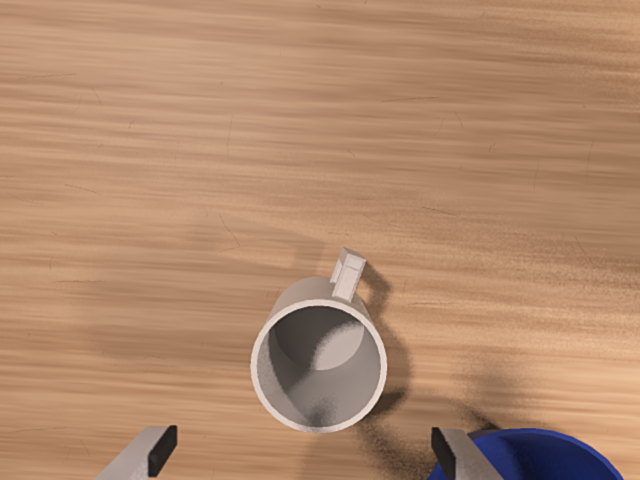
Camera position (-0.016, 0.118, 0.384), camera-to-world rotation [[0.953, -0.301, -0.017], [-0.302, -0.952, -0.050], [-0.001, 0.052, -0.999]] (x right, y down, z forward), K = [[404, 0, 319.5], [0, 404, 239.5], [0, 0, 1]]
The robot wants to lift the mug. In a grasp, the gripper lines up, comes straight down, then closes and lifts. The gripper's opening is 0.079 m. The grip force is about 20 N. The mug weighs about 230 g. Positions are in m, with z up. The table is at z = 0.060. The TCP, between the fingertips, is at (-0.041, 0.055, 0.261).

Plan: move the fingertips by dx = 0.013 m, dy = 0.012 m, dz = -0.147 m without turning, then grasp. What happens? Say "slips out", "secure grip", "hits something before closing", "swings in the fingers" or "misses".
secure grip
